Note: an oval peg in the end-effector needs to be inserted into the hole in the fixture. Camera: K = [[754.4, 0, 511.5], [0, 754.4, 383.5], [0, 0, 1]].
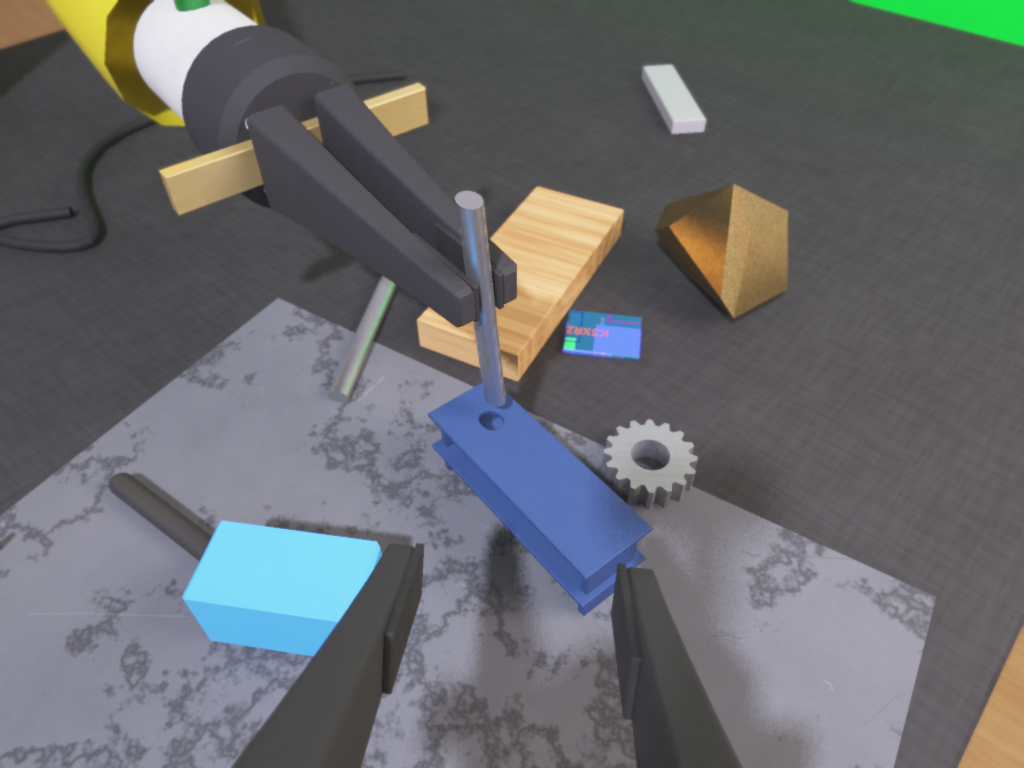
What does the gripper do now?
Tilt the oval peg's tail end 4° to the right and 3° away from the viewer, pivoting on its lower end. Shift the oval peg 1.6 mm to the left and 2.8 mm toward the viewer. Then slide it straight in.
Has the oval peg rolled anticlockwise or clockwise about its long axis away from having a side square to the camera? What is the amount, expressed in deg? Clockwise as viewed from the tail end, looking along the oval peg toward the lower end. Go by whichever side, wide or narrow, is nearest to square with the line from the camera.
32° anticlockwise
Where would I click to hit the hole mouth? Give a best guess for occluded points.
(491, 420)
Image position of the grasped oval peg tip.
(494, 397)
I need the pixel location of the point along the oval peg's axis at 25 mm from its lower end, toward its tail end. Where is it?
(488, 348)
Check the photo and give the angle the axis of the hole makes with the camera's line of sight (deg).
41
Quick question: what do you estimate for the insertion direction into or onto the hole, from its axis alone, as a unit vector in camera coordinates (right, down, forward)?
[0.01, 0.69, 0.73]
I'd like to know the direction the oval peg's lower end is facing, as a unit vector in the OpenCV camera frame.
[0.06, 0.64, 0.76]
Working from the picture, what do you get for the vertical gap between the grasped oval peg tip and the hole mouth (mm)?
8.6
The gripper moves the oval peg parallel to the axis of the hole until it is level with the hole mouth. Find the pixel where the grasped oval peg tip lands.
(495, 413)
